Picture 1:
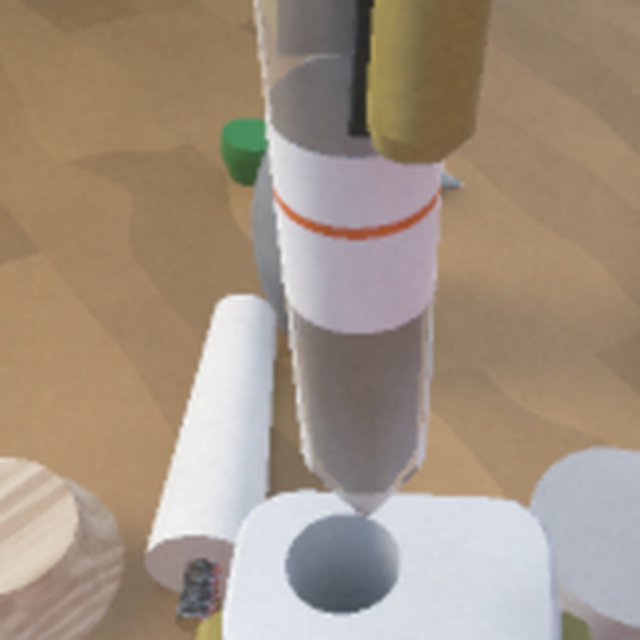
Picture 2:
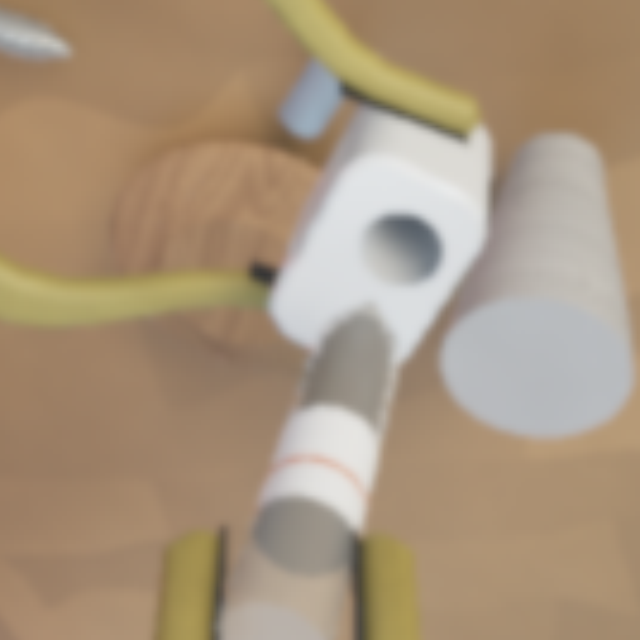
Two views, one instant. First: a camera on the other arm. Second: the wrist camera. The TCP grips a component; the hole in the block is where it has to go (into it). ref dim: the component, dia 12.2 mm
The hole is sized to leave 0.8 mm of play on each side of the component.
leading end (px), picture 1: (366, 503)
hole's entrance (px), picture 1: (343, 561)
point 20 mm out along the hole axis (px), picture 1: (334, 460)
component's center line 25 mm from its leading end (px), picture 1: (362, 348)
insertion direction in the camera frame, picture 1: [0.01, 0.69, 0.72]
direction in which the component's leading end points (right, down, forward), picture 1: [-0.01, 0.66, 0.75]
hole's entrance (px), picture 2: (401, 250)
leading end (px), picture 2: (369, 309)
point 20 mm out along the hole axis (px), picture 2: (388, 315)
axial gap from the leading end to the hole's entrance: 15.4 mm
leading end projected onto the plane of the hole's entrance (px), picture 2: (380, 259)
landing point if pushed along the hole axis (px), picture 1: (370, 578)
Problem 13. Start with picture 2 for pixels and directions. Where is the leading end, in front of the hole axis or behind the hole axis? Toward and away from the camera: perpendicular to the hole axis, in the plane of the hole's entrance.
behind
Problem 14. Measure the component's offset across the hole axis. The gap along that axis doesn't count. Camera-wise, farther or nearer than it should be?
Farther
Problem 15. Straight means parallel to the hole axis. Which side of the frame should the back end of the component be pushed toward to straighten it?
Right
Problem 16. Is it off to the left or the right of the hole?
left
